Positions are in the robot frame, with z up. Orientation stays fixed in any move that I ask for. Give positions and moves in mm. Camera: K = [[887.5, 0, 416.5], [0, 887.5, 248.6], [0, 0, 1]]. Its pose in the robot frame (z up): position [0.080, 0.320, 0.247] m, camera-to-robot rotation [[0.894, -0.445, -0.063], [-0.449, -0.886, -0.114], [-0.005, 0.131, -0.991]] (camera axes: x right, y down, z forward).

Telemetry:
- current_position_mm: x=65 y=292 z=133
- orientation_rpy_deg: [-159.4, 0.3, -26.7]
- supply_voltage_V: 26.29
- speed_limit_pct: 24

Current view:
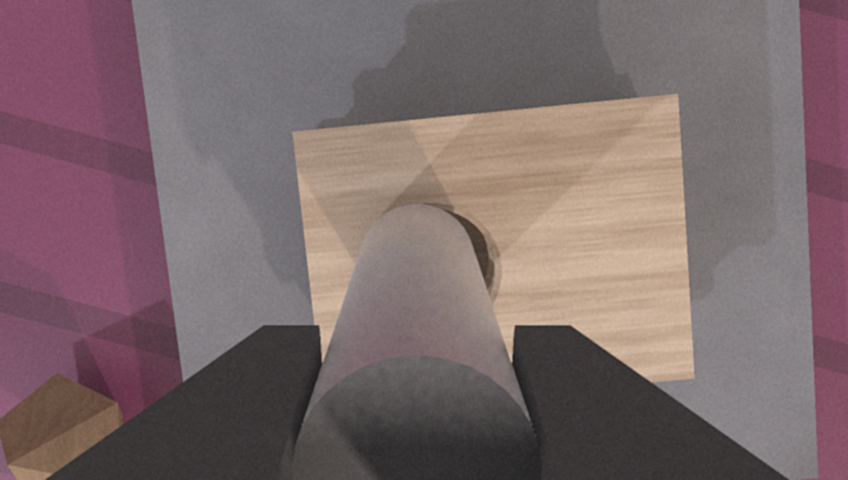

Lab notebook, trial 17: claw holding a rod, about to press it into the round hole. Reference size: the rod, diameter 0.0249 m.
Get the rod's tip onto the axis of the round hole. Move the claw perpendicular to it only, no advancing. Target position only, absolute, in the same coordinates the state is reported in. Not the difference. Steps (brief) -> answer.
Now at x=65 y=292 z=133
Move by x=2 y=-4 z=0
x: 65 + 2 = 67
y: 292 - 4 = 288
z: 133 + 0 = 133
Answer: x=67 y=288 z=133
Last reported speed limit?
24%
